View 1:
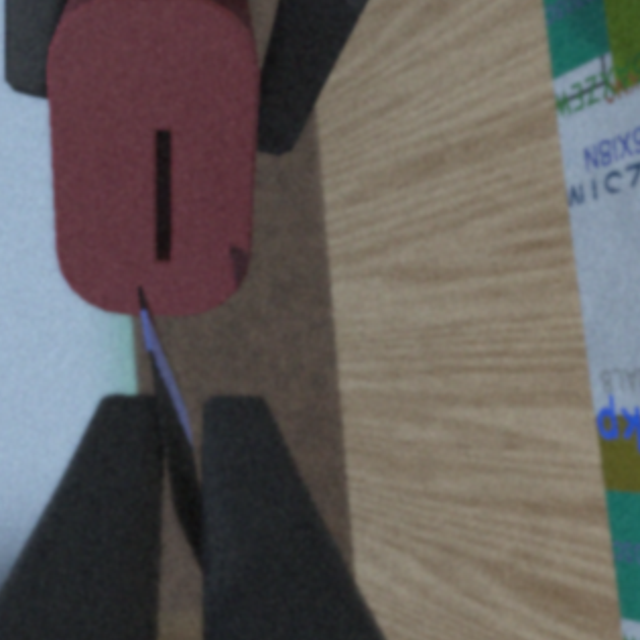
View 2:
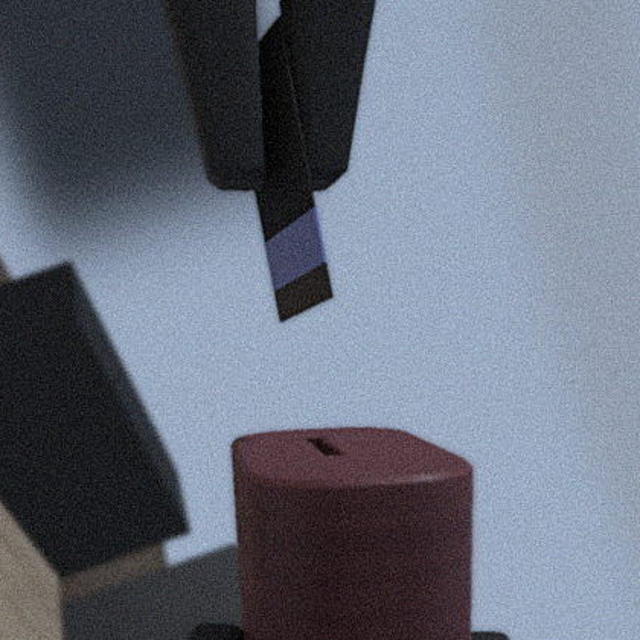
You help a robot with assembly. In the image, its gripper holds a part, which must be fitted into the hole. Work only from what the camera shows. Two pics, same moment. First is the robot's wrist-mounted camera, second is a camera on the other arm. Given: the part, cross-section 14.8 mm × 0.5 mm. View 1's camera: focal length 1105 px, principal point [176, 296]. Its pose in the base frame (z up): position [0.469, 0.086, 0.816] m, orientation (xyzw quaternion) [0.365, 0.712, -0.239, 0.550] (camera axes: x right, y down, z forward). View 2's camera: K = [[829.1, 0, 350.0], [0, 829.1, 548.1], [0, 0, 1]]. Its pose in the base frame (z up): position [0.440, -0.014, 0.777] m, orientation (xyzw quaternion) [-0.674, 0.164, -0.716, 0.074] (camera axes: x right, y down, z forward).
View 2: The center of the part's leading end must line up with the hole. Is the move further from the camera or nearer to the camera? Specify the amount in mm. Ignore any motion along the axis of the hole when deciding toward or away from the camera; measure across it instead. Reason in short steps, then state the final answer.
View 2: tip at [305, 311], hole at [323, 444]
View 1: tip at [160, 338], hole at [163, 198]
Let g be the gap along the axis, d the offset away from view 2's camera, and s the offset to the right in view 2
s ≈ -1.5 mm
In view 2 it looks 16.1 mm out along the axis: 0.99 g + 0.15 d = 16.1
In view 1 it looks 14.6 mm out along the axis: 0.41 g + 0.91 d - 0.1 s = 14.6
Solving: g = 14.9 mm, d = 9.2 mm
=> 9.2 mm nearer
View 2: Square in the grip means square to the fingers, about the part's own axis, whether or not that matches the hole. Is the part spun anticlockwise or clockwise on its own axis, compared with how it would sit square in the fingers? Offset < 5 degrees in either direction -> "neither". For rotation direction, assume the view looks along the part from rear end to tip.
Anticlockwise
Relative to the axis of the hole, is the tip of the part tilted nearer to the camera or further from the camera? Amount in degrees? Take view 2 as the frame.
7 degrees nearer
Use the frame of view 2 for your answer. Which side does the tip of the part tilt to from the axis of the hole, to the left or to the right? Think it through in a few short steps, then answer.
Tip at [305, 311]
20 mm back along its center line: [271, 139]
If it were straight, that would be at [298, 131]
The difference has a component of 27.3 px to the left
At about 8.58 px/mm, that's 27.3 / 8.58 = 3.2 mm
Its rear end leans asin(3.2 / 20) = 9° that way, so its tip points to the right
=> Right
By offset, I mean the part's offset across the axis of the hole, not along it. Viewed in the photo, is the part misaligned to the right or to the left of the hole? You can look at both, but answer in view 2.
Left
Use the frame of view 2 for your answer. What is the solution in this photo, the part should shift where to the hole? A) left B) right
B
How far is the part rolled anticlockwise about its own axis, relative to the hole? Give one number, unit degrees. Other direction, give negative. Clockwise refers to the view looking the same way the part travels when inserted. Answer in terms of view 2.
17
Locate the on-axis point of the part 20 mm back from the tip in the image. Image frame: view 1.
[184, 477]
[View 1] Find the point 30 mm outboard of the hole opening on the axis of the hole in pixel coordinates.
[155, 335]
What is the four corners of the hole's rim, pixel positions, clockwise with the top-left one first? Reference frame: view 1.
[156, 131], [172, 131], [171, 262], [156, 261]
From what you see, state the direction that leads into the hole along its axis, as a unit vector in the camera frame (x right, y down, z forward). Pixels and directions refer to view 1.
[0.01, -0.48, 0.87]
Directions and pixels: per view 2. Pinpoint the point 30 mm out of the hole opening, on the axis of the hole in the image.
[313, 163]
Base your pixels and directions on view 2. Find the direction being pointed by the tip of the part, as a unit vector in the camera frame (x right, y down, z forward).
[0.19, 0.97, 0.15]
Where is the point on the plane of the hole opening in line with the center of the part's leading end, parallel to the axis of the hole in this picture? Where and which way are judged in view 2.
[309, 434]
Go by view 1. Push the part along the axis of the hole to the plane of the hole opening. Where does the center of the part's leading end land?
[163, 272]
